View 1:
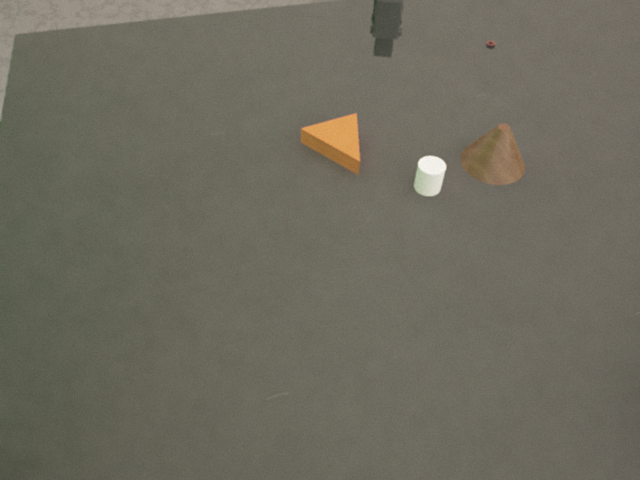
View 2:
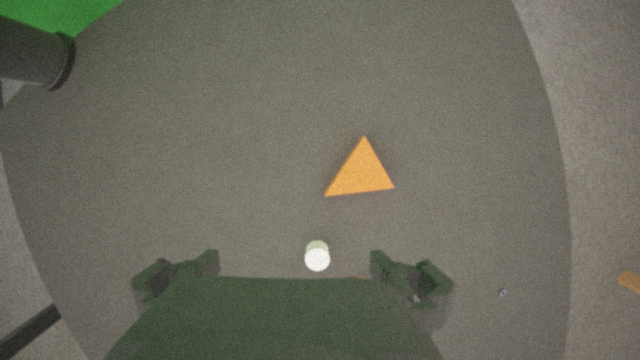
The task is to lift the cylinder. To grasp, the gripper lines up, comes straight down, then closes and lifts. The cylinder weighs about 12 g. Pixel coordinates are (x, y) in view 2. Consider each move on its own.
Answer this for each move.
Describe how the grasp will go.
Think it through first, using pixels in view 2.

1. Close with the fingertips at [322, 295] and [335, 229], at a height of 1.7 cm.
Way in: clear.
The fingers overlap it by 1.1 cm from their tips.
They only catch its edge, so the first finger pushes it aside.
Answer: A finger catches its edge, and pushes it aside.

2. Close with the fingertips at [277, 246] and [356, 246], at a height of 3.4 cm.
Way in: clear.
Between the pads: nothing. They close 0.7 cm short of it.
Answer: The fingers miss it, and close on air.

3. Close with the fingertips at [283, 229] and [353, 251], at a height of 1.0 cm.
Way in: clear.
The fingers overlap it by 1.7 cm from their tips.
They only catch its edge, so the first finger pushes it aside.
Answer: A finger catches its edge, and pushes it aside.

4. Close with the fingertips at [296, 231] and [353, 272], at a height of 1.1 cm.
Way in: clear.
The fingers overlap it by 1.6 cm from their tips.
Width at the pads: 2.4 cm
Once gripped, the pads press on it about 5° from head-on.
Weight: about 12 g
Center of mass: [317, 255], 0.8 cm horizontally from the middle of where it's gripped
The pads can hold that.
Answer: It's held firmly, and lifts cleanly.

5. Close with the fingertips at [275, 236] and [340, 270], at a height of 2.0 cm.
Way in: clear.
The fingers overlap it by 0.8 cm from their tips.
Width at the pads: 2.5 cm
Once gripped, the pads press on it head-on.
Weight: about 12 g
Center of mass: [317, 255], 0.2 cm horizontally from the middle of where it's gripped
The pads can hold that.
Answer: It's held firmly, and lifts cleanly.

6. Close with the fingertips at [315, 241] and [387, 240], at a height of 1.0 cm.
Way in: a finger hits the cylinder at [315, 248].
Answer: A finger hits the cylinder on the way in.
